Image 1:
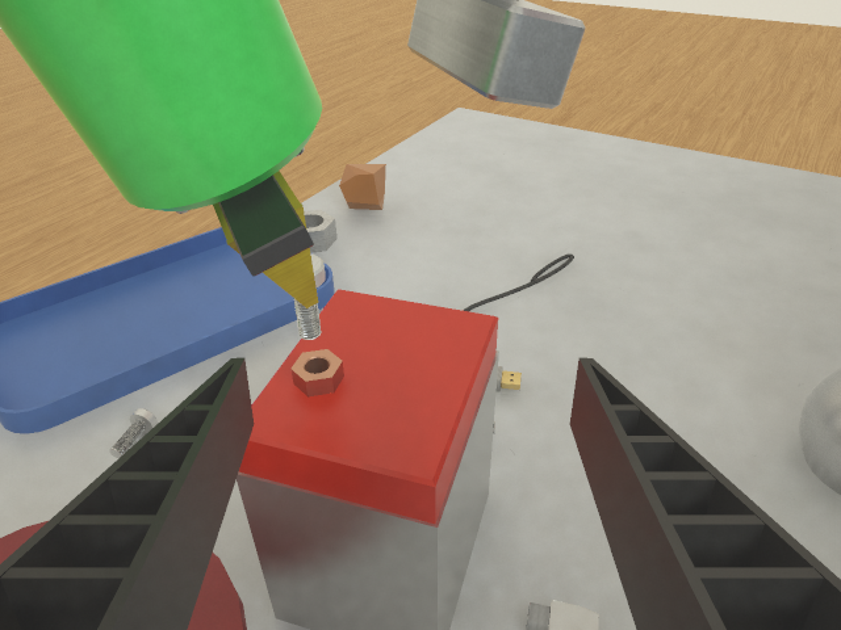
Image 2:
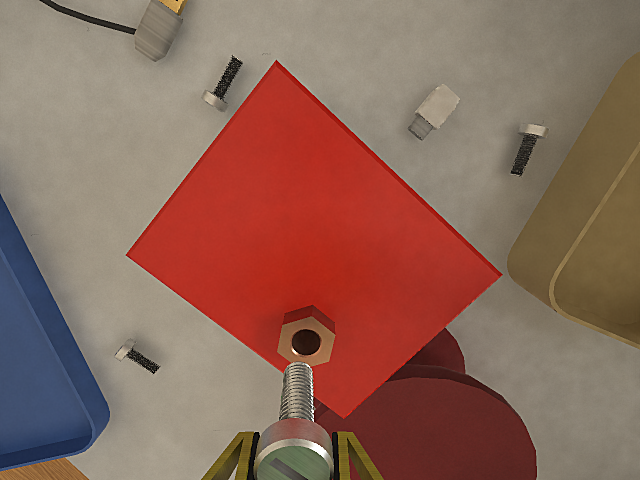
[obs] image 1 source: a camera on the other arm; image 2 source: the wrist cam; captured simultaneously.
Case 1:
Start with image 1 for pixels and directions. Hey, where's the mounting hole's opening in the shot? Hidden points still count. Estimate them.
(316, 364)

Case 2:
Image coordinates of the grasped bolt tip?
(310, 333)

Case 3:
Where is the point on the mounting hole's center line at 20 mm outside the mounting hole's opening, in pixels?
(310, 321)

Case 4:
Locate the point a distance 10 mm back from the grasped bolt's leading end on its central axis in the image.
(307, 311)

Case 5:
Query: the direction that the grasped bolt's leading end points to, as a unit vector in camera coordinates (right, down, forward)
[0.01, 0.78, 0.62]

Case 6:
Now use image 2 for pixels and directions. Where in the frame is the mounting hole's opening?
(306, 343)

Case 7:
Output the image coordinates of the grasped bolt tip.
(298, 373)

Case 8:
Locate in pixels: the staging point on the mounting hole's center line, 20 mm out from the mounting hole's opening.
(302, 387)

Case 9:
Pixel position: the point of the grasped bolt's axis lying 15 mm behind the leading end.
(296, 415)

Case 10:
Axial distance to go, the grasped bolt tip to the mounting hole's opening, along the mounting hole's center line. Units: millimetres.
13.7 mm

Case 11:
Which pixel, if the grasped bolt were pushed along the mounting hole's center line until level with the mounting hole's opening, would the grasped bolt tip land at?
(301, 344)

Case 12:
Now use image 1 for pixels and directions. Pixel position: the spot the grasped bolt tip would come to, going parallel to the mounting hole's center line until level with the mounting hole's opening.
(314, 362)

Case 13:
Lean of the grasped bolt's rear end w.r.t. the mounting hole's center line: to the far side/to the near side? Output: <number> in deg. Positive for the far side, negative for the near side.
-2.0

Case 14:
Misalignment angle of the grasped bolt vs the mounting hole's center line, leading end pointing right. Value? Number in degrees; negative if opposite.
-0.5

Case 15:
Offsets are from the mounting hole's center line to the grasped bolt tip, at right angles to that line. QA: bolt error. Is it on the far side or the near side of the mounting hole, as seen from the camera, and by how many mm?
Far side, 1.3 mm

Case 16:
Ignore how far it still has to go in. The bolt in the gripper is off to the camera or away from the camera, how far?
Away from the camera, 1.3 mm.

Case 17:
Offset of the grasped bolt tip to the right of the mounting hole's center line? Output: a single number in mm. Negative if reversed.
-0.7

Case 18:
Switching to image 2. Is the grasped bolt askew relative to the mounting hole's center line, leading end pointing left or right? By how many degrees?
Left, 2.0°

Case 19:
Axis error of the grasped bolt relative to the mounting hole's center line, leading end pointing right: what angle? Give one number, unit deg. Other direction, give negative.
-2.0

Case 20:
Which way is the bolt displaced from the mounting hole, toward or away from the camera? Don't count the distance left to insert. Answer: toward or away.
away
